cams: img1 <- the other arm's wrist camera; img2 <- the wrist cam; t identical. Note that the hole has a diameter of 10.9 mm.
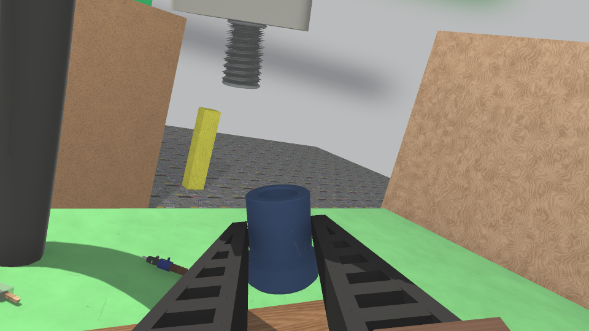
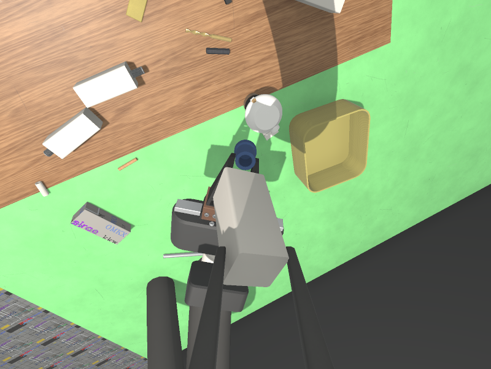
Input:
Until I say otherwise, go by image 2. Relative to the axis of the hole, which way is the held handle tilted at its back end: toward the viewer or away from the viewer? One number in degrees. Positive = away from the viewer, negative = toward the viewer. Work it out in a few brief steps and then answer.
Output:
If it were straight, the held handle would be seen about 28° from end-on
It's seen about 38° from end-on
Its back end leans 38 - 28 = 10° away from the viewer, so its tip points toward the viewer
Answer: 10

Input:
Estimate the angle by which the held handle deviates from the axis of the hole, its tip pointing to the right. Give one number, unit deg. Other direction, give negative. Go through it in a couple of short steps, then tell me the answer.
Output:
Tip at (235, 173)
50 mm back along its center line: (245, 224)
If it were straight, that would be at (232, 214)
The difference has a component of 13.4 px to the right
At about 1.7 px/mm, that's 13.4 / 1.7 = 7.9 mm
Its back end leans asin(7.9 / 50) = 9° that way, so its tip points to the left
Answer: -9

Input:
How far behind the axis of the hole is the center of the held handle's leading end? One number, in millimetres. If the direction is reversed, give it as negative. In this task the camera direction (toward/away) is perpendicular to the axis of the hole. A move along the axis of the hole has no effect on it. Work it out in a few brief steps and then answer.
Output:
Image 2: tip at (235, 173), hole at (245, 161)
Image 1: tip at (240, 85), hole at (277, 192)
Let g be the gap along the axis, d the offset away from image 2's camera, and s the offset to the right in image 2
s ≈ -7.4 mm
In image 2 it looks 9.3 mm out along the axis: 0.43 g + 0.9 d + 0.03 s = 9.3
In image 1 it looks 27.7 mm out along the axis: 0.96 g - 0.27 d + 0.05 s = 27.7
Solving: g = 28.4 mm, d = -3.0 mm
Answer: -3.0

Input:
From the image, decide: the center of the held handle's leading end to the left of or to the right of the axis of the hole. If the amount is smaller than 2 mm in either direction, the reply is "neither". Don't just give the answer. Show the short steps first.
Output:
Tip at (235, 173), hole at (245, 161)
Gap along the axis ≈ 28.3 mm
Pushed straight in, it lands at (236, 157)
Its miss has a component of 8.8 px to the left
Scale that way ≈ 1.2 px/mm
Offset = 8.8 / 1.2 = 7.3 mm
Answer: Left
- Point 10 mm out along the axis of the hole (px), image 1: (275, 155)
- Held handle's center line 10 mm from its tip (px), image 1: (244, 45)
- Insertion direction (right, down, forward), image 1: [0.05, 0.98, 0.21]
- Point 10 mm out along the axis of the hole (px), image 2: (245, 166)
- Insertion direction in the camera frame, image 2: [0.00, -0.51, 0.86]
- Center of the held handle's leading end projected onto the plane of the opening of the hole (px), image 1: (248, 192)

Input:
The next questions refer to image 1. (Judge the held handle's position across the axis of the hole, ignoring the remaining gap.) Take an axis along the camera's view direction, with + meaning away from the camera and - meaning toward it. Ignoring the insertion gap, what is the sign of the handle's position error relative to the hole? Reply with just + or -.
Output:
+

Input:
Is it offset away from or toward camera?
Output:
Away

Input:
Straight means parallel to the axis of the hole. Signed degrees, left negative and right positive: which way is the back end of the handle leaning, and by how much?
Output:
+10°

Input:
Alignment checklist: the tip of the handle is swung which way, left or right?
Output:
left
